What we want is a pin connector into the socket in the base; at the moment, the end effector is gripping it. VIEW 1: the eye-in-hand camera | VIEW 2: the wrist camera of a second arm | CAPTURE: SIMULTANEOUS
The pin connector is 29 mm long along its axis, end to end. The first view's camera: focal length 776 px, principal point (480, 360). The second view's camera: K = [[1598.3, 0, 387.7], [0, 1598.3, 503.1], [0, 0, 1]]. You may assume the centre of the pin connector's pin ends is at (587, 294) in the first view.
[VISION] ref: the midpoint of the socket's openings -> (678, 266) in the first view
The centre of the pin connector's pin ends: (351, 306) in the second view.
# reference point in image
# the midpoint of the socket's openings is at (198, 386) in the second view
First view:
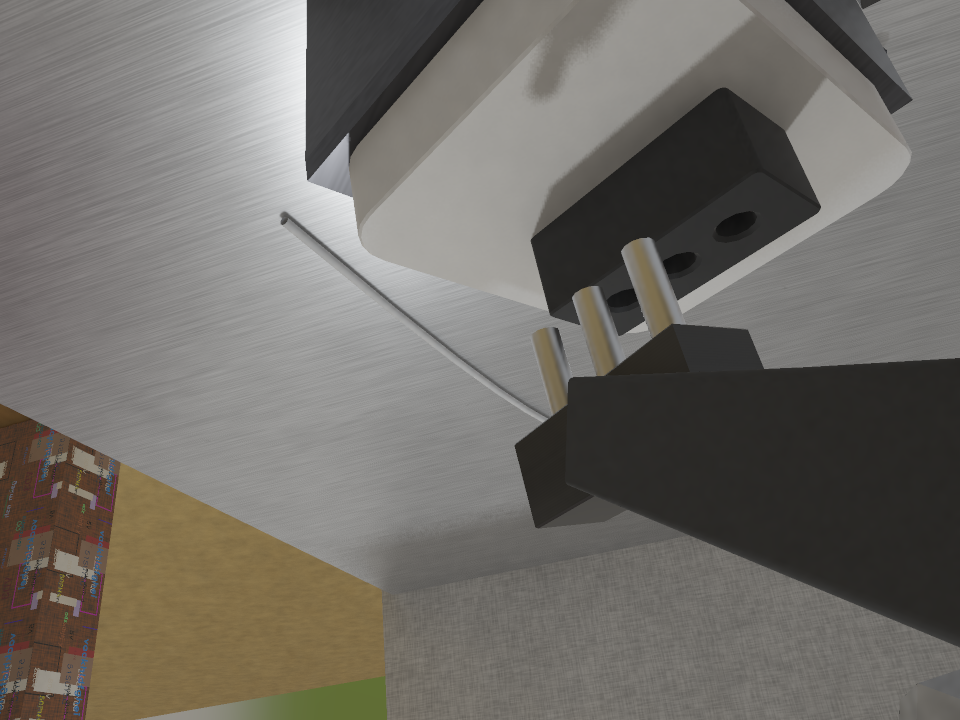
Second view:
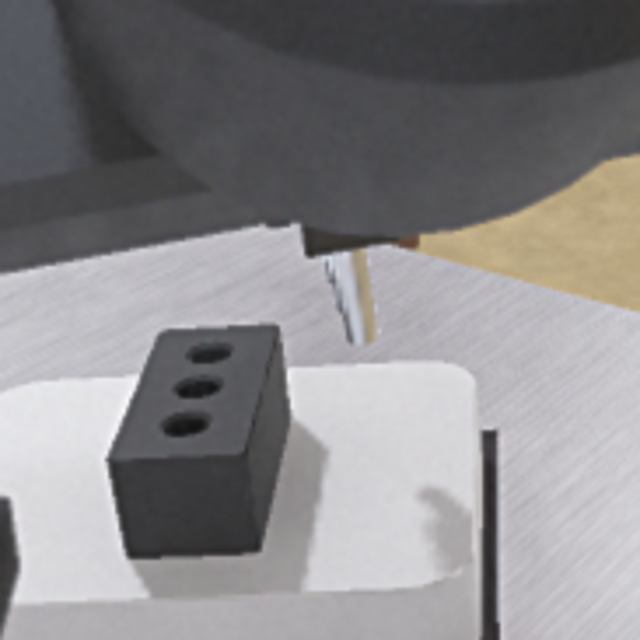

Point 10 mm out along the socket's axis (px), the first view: (696, 315)
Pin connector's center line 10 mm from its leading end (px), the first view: (607, 354)
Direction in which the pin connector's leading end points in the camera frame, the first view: [-0.22, -0.88, 0.41]
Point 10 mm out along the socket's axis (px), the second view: (188, 327)
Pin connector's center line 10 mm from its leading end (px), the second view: (341, 244)
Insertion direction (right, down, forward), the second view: [0.09, 0.85, 0.51]
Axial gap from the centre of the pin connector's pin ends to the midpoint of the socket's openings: 11 mm
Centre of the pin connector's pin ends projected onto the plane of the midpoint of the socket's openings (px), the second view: (358, 370)
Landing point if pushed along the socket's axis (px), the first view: (570, 235)
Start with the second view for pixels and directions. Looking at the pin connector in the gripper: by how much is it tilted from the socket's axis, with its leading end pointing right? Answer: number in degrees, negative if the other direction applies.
3
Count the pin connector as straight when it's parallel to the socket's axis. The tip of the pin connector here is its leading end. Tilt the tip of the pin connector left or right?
Left
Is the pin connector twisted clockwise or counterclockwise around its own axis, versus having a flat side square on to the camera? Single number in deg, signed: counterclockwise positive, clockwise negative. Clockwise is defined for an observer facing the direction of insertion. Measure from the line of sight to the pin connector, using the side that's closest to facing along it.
4
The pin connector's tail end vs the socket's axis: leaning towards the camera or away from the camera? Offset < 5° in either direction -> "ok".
ok
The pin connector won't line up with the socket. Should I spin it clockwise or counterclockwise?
Spin it 12° clockwise.
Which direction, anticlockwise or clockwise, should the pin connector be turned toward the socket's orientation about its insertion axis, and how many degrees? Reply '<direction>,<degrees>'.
clockwise,12
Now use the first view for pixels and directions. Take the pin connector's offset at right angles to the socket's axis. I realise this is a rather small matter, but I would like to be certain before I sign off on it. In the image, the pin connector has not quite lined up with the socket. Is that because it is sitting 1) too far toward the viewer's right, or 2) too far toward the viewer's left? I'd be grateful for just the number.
2
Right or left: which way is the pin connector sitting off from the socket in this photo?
left
